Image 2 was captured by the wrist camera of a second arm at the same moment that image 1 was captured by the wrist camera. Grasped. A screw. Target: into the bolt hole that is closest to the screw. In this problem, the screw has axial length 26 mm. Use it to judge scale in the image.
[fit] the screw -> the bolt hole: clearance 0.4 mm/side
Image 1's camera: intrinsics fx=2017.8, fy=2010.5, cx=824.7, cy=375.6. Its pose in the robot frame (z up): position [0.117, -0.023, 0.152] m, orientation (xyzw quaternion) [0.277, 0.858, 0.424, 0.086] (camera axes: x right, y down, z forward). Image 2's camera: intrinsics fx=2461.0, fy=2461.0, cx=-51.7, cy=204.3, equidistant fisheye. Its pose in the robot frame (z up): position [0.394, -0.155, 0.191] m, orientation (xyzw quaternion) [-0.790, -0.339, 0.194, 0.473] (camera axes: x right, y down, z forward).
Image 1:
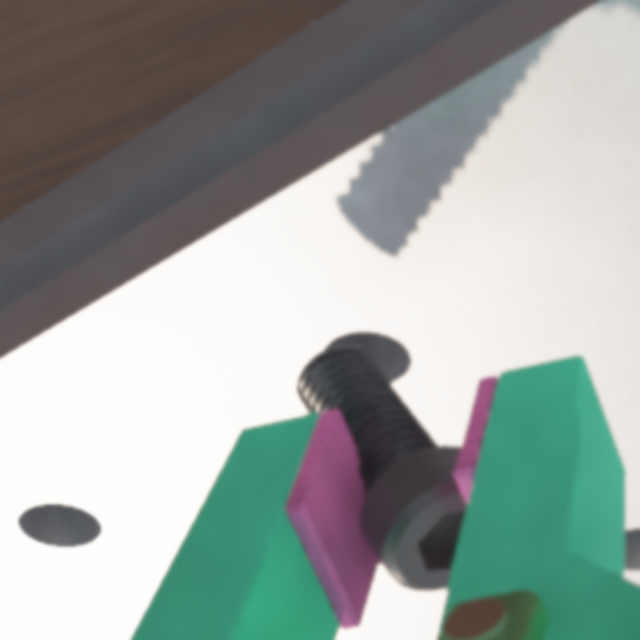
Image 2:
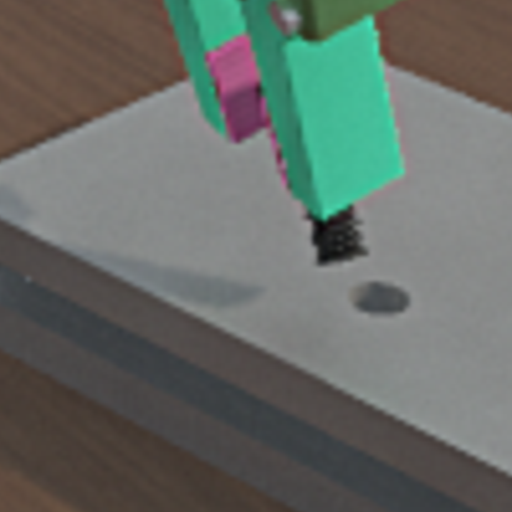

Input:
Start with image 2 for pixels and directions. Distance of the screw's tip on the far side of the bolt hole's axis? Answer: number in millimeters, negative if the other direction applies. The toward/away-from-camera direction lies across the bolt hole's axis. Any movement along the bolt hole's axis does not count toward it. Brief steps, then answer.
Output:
Image 2: tip at [341, 260], bolt hole at [379, 298]
Image 1: tip at [333, 376], bolt hole at [366, 359]
Let g be the gap along the axis, d the offset away from image 2's camera, and s the offset to the right in image 2
s ≈ -5.6 mm
In image 2 it looks 4.5 mm out along the axis: 0.87 g + 0.5 d = 4.5
In image 1 it looks -2.9 mm across the axis (right is positive): 0.99 d - 0.17 s = -2.9
Solving: g = 7.4 mm, d = -3.9 mm
Answer: -3.9
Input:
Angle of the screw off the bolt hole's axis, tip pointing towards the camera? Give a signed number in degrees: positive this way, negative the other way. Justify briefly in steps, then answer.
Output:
If it were straight, the screw would be seen about 61° from end-on
It's seen about 85° from end-on
Its rear end leans 85 - 61 = 24° farther from the camera, so its tip points closer to the camera
Answer: 24
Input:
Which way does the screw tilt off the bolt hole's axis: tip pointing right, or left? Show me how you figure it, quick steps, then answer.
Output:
Tip at [341, 260]
10 mm back along its center line: [325, 187]
If it were straight, that would be at [348, 194]
The difference has a component of 23.9 px left
At about 7.5 px/mm, that's 23.9 / 7.5 = 3.2 mm
Its rear end leans asin(3.2 / 10) = 19° that way, so its tip points right
Answer: right
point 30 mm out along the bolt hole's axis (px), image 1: [348, 615]
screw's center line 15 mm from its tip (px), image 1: [400, 467]
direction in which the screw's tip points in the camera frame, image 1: [-0.55, -0.54, 0.63]
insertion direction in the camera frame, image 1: [-0.09, -0.78, 0.63]
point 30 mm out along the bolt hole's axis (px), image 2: [401, 101]
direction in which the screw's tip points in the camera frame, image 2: [0.22, 0.97, 0.03]
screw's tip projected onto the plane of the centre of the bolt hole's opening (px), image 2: [336, 308]
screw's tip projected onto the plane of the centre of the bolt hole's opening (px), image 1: [339, 316]
